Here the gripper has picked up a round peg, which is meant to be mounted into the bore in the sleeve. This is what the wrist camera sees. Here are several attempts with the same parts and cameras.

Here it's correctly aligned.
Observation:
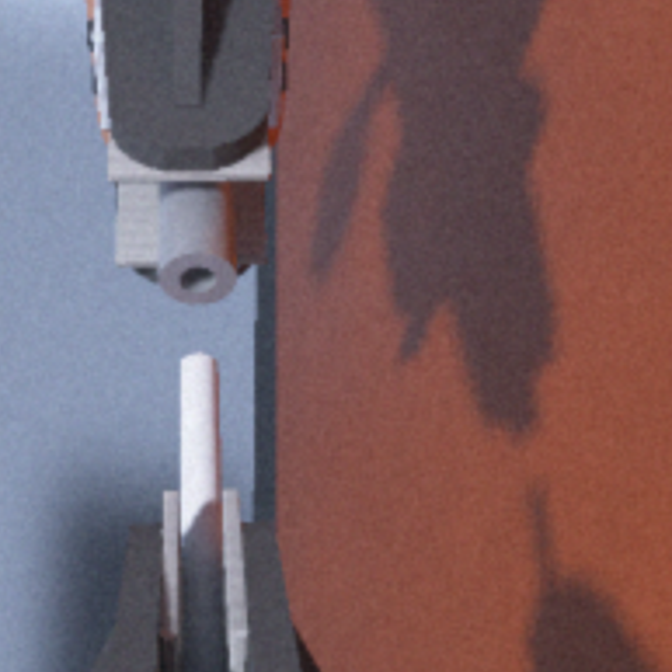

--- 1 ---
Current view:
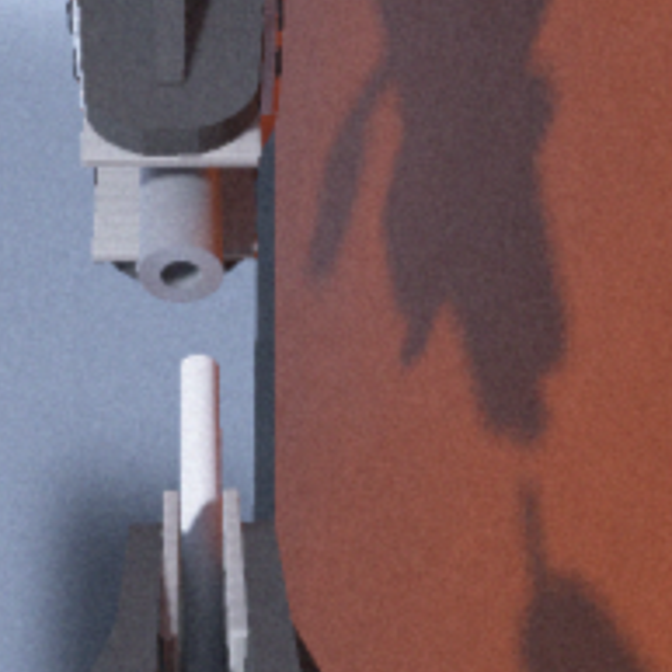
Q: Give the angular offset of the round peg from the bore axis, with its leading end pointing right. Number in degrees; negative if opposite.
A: 0.0
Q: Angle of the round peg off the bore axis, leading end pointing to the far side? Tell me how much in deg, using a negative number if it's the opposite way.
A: 0.3
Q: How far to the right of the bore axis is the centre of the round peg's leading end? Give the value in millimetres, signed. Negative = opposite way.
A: 2.1
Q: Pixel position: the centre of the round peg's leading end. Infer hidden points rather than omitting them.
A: [199, 364]
